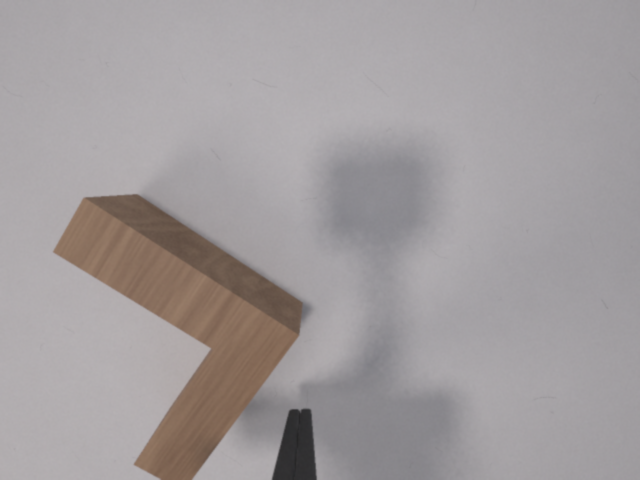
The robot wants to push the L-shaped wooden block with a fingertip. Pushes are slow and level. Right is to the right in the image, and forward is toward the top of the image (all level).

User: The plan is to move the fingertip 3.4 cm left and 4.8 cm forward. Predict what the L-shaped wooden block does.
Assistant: It slides, and turns counterclockwise by about 20° (seen from above).

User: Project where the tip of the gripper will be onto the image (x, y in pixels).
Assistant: (218, 322)

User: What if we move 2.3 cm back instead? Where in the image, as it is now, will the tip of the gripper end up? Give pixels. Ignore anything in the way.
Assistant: (301, 466)

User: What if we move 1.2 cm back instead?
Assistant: (301, 444)
